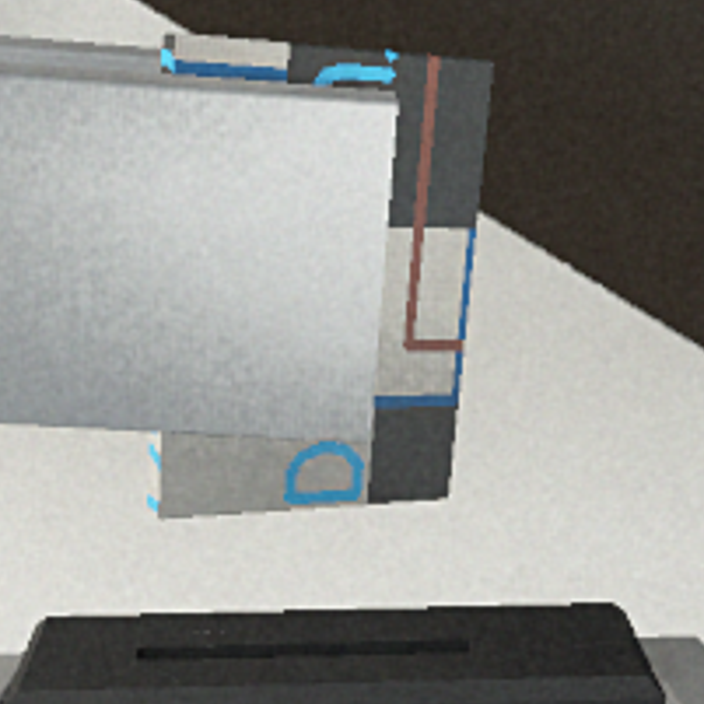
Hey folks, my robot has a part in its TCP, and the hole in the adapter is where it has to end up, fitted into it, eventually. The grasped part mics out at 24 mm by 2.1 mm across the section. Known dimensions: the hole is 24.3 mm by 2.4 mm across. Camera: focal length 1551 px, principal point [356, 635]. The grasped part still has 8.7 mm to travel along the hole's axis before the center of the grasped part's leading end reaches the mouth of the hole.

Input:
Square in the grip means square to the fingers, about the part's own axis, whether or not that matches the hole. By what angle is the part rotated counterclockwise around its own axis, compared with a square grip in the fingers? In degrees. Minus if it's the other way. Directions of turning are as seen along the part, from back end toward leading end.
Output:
27

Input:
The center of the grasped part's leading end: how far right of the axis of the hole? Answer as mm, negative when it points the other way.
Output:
0

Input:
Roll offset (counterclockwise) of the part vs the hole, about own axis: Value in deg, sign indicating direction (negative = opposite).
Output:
27

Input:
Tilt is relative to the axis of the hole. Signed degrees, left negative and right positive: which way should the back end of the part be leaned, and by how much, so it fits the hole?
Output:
-6°

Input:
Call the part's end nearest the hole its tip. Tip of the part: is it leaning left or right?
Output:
Left.

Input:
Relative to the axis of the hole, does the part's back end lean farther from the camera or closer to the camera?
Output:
farther

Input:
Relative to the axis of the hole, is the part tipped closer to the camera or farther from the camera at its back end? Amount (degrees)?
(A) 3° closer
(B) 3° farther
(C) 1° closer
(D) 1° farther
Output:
B

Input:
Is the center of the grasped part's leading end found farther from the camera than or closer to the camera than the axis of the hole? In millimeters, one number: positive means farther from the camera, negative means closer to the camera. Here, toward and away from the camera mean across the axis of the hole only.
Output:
7
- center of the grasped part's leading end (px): [304, 506]
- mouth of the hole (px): [304, 649]
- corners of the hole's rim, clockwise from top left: [138, 647], [469, 639], [472, 652], [134, 661]
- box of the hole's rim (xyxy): [134, 639, 472, 661]
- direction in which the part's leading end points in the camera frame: [-0.08, 0.93, 0.35]
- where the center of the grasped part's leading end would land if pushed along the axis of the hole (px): [307, 613]
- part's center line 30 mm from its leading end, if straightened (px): [290, 78]
